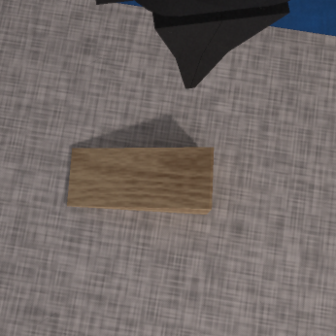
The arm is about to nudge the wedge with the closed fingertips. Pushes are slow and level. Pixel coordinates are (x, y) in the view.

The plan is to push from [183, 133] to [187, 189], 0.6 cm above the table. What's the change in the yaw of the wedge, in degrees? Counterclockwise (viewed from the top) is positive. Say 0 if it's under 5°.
-28
